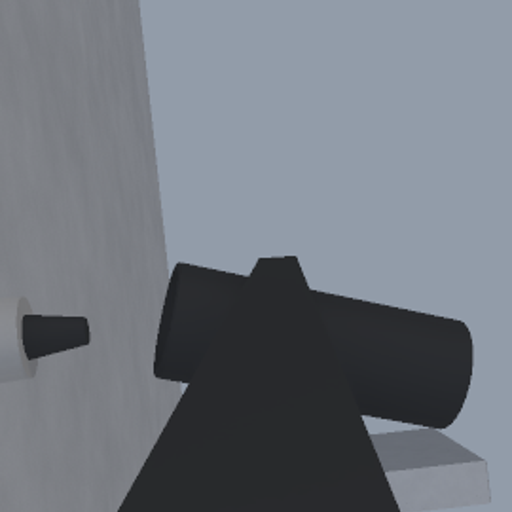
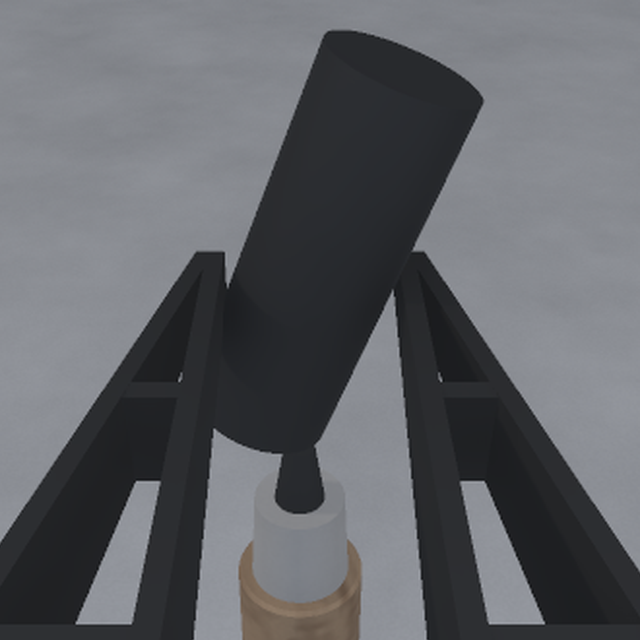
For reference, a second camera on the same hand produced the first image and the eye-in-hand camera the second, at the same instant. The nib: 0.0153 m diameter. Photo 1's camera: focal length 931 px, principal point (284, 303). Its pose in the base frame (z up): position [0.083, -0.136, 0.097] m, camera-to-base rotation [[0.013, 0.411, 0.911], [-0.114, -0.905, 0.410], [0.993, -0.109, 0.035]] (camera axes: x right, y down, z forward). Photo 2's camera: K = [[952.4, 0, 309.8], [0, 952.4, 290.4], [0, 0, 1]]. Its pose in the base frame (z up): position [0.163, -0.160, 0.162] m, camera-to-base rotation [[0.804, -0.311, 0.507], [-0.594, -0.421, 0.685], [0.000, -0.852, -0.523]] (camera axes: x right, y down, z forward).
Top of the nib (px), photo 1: (87, 330)
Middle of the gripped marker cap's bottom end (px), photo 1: (165, 319)
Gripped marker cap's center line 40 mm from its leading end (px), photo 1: (402, 365)
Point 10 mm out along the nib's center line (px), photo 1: (146, 324)
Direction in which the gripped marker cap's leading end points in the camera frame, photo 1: [-0.96, -0.20, -0.21]
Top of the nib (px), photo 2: (299, 446)
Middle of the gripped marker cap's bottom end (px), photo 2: (258, 405)
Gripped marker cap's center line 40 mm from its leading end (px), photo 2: (374, 135)
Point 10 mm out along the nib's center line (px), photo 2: (298, 391)
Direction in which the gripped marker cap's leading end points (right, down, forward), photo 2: [-0.35, 0.81, 0.48]
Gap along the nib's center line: 1.41 cm
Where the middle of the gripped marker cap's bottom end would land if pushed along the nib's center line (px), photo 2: (261, 485)
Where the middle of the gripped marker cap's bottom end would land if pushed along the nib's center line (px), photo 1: (75, 329)
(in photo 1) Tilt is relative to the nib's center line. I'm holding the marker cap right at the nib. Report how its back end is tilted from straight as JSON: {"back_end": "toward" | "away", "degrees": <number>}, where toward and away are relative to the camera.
{"back_end": "away", "degrees": 11}
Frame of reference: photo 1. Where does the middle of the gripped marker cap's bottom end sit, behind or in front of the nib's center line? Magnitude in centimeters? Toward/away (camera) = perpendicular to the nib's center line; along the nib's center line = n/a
In front, 0.97 cm
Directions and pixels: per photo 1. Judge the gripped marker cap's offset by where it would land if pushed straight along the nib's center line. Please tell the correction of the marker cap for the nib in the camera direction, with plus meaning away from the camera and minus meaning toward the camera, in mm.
+9.7 mm
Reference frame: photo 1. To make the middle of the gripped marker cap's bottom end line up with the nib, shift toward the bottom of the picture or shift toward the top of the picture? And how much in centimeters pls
Down, 0.05 cm
